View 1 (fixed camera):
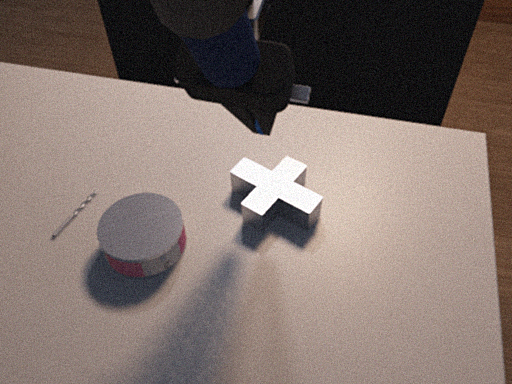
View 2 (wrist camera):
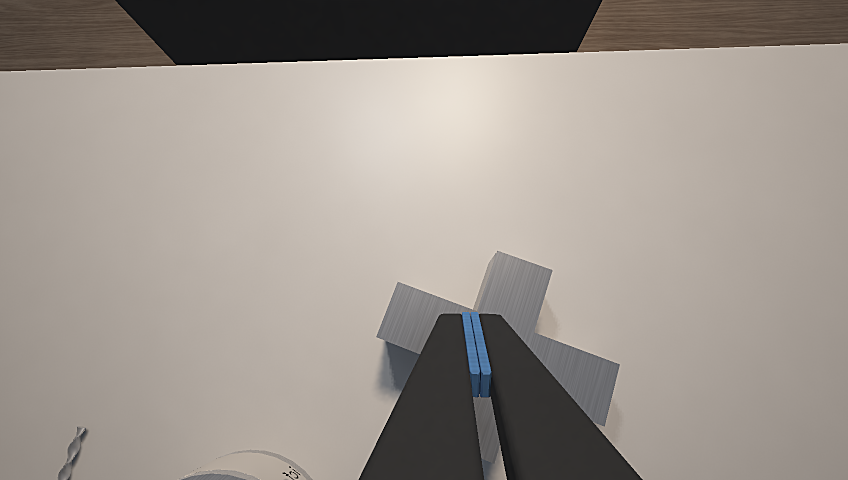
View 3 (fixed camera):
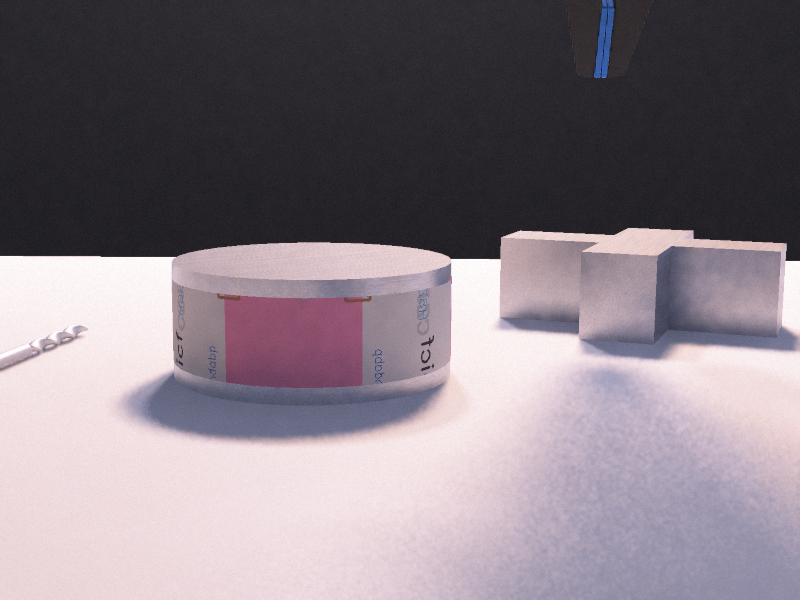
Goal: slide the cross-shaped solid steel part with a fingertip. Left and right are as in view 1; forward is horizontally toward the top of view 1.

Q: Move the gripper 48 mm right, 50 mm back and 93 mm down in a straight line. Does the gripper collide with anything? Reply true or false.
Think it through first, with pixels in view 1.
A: Path of the gripper's tip: (262, 131) to (307, 227)
Height above the table: 93 mm to 1 mm
After 77 mm, a finger hits the cross-shaped solid steel part at (293, 199).
Answer: true
